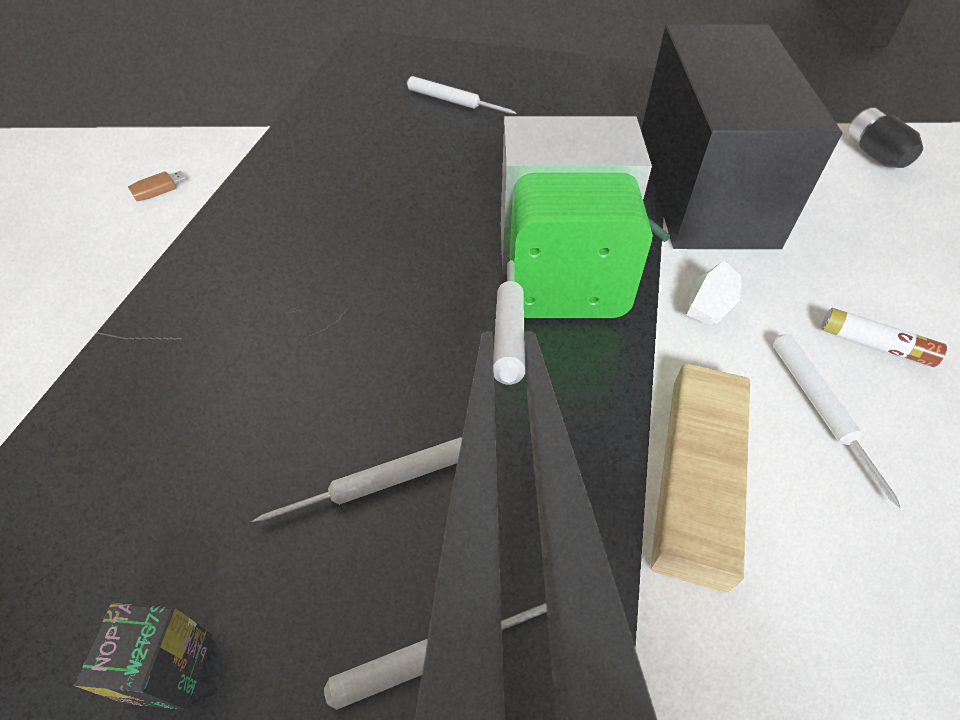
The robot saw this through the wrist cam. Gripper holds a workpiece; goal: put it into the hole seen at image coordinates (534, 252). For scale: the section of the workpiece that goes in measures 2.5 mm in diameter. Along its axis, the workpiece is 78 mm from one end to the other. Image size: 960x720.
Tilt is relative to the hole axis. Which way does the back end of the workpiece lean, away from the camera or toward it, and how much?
Toward the camera, 20.6 degrees.
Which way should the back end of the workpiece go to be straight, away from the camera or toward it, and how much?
Away from the camera, 20.6 degrees.
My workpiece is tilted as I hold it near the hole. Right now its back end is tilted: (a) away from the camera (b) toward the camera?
b
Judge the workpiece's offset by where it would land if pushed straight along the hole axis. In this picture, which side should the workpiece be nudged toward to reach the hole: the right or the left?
It should be nudged toward the right.
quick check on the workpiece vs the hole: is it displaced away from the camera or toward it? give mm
toward the camera, 6 mm
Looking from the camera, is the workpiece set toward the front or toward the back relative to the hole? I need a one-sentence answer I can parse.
It is set toward the front.
